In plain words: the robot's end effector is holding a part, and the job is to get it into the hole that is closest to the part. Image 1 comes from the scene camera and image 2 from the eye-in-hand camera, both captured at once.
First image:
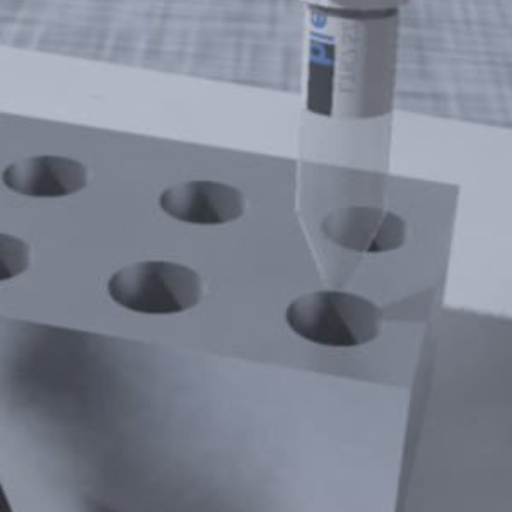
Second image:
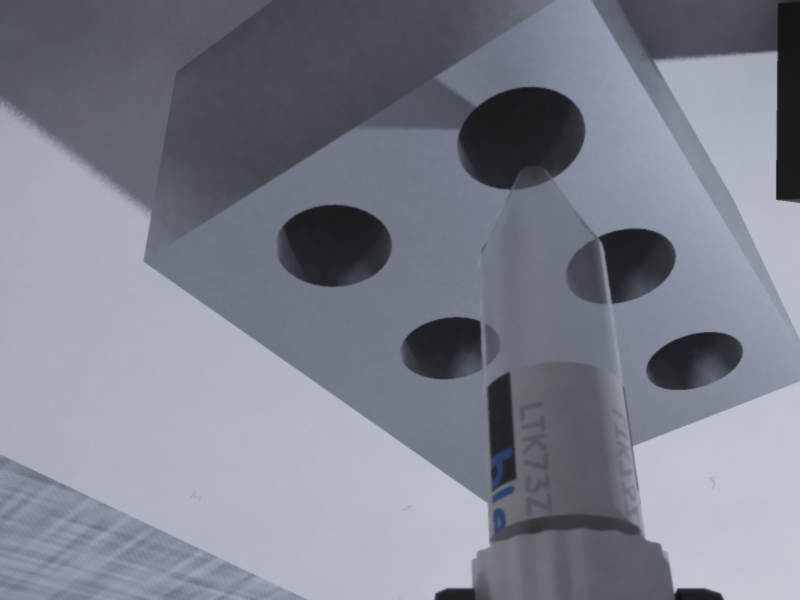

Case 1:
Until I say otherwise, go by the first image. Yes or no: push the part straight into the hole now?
No. Swing the part's back end 2 degrees to the right and 8 degrees toward the viewer, pivoting on its leading end. Then push it straight in.
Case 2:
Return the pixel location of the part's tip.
(336, 284)
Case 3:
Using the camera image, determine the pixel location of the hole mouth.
(335, 318)
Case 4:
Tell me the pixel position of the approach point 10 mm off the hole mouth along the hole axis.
(340, 264)
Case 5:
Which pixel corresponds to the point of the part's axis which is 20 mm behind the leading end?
(343, 163)
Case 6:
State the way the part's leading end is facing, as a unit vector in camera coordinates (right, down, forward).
[-0.05, 0.93, 0.37]
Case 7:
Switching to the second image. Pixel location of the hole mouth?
(521, 141)
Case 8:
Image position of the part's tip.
(532, 175)
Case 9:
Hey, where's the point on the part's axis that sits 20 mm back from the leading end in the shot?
(545, 318)
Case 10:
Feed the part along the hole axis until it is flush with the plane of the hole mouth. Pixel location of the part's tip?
(524, 141)
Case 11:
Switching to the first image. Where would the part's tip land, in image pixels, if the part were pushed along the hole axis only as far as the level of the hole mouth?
(332, 318)
